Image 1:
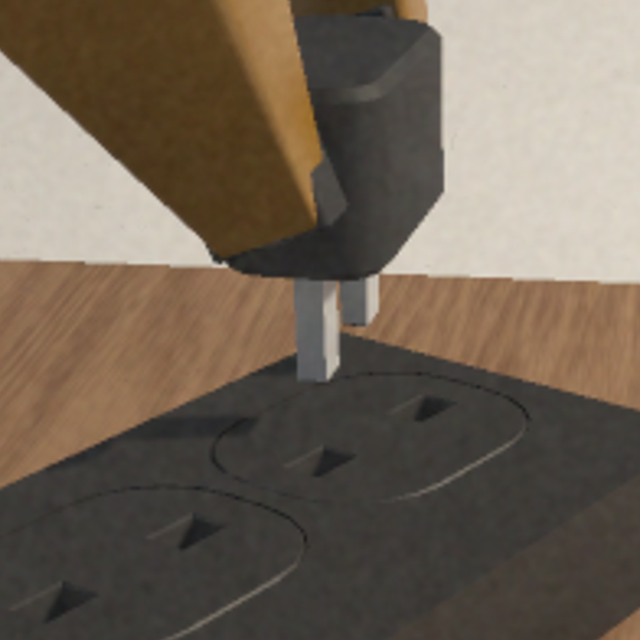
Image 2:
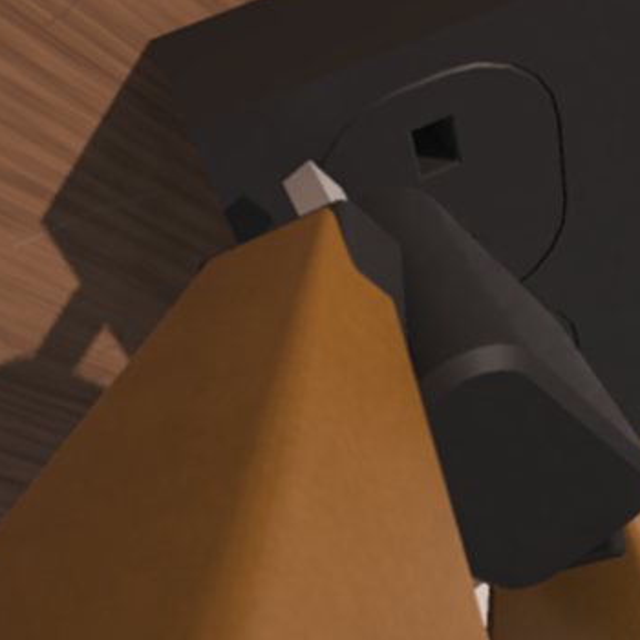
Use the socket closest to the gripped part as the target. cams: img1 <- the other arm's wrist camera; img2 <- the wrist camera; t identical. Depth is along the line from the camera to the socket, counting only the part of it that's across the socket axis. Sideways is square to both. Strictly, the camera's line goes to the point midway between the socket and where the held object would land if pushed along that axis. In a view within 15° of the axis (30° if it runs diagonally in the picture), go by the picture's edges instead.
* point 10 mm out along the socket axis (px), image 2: (478, 255)

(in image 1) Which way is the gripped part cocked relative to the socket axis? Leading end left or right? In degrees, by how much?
0.0°
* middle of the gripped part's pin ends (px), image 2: (364, 229)
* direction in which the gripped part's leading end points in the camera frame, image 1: [-0.02, 0.92, 0.39]
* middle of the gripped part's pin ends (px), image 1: (340, 346)

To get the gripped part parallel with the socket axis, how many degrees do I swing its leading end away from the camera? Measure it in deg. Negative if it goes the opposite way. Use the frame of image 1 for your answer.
0.0
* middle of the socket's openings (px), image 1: (373, 433)

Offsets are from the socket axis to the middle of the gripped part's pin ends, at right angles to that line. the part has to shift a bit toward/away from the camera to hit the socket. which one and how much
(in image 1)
toward, 15.3 mm

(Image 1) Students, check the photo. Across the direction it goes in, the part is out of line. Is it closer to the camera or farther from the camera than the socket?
Farther
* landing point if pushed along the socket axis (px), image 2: (346, 196)
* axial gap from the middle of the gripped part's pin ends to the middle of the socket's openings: 6.8 mm
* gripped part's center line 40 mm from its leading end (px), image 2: (502, 476)
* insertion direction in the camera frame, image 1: [-0.02, 0.92, 0.39]
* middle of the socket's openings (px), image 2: (448, 209)
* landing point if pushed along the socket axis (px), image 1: (341, 391)

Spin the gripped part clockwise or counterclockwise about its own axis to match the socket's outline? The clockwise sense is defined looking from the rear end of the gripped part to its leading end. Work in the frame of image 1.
clockwise

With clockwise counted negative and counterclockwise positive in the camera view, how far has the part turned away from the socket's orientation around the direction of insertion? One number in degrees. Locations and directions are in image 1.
+23.9°
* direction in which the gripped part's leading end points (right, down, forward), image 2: [-0.37, -0.68, 0.64]

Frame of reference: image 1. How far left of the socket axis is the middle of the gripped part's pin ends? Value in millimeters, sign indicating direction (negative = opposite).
4.1

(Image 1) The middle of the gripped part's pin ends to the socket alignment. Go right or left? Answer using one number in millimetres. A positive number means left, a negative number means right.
-4.1

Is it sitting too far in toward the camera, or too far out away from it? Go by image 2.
Too far in toward the camera
